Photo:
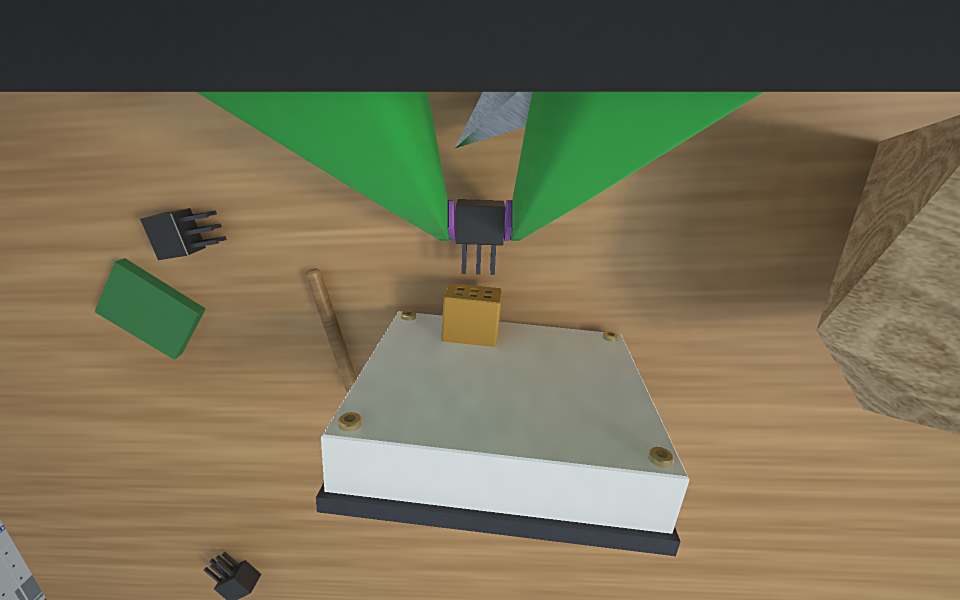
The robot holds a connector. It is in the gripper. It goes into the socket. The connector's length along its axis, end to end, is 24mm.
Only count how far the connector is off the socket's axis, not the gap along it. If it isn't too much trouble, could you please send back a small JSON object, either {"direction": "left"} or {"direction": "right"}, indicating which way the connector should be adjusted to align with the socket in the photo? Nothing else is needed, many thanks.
{"direction": "left"}
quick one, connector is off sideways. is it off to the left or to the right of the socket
to the right
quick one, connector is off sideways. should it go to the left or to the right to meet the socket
to the left
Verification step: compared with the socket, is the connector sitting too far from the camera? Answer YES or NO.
YES
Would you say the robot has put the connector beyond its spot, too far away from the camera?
Yes
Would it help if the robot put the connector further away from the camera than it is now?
No
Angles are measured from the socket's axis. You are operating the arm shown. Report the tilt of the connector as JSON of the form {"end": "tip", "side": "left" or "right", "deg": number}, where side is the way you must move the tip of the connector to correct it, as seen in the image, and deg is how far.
{"end": "tip", "side": "left", "deg": 2}
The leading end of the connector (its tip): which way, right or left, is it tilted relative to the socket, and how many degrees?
Right, 2°
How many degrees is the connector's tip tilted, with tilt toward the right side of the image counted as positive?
2°
